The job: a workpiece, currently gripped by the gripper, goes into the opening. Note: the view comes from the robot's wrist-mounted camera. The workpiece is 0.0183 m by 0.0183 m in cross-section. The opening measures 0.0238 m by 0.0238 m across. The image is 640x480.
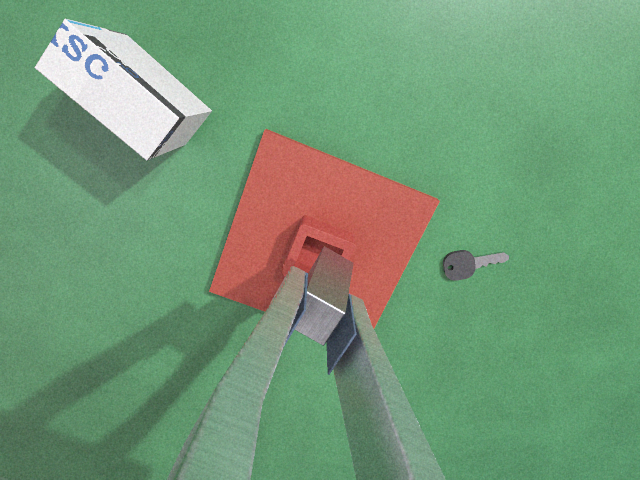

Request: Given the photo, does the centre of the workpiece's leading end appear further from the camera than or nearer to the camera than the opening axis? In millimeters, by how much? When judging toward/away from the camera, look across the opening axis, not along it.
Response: 6 mm nearer

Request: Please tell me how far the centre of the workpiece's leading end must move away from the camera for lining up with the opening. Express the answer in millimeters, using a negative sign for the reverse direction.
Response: 6

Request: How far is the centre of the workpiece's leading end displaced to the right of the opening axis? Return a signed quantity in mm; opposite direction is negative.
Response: 7

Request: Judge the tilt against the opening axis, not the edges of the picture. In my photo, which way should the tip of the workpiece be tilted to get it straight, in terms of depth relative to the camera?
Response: Toward the camera

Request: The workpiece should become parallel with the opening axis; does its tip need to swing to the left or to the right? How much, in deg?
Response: 6° left

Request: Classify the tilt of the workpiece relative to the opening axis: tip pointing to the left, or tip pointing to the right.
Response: right

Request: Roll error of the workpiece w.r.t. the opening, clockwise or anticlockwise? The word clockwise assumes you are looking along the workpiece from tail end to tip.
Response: clockwise

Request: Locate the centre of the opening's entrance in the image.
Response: (318, 259)

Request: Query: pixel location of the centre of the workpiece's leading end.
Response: (330, 267)

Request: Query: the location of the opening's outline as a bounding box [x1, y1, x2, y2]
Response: [292, 235, 344, 283]

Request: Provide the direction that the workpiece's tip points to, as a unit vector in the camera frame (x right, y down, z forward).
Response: [0.13, -0.30, 0.94]

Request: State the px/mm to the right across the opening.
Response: 1.7

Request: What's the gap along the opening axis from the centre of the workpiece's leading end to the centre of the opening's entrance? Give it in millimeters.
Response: 24 mm

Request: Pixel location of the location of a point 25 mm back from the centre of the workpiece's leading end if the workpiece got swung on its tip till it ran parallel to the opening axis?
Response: (330, 288)

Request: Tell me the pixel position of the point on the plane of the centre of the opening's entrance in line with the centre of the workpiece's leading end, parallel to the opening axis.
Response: (330, 251)
